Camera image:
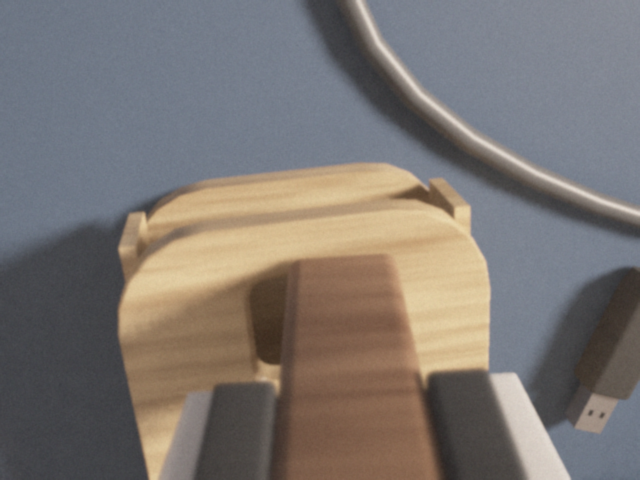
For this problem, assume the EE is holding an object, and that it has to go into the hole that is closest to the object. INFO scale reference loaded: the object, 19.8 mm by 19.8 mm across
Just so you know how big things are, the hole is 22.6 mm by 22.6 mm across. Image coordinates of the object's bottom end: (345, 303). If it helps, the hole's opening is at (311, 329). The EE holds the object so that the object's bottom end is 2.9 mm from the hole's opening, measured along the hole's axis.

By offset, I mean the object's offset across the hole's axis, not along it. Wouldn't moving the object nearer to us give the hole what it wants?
No

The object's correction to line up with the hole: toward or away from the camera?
Away

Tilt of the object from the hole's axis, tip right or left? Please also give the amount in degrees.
Right, 8°

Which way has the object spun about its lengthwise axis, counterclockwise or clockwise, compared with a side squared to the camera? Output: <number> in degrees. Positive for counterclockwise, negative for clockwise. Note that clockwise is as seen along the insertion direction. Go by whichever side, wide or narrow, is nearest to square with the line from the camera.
0

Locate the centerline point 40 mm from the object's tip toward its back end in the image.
(354, 446)

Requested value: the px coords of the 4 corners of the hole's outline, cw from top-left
(246, 284), (366, 269), (371, 370), (259, 386)

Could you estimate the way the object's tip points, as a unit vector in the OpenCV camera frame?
[0.00, -0.40, 0.92]

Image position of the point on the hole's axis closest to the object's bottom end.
(313, 336)

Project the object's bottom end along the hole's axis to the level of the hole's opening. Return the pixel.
(342, 296)
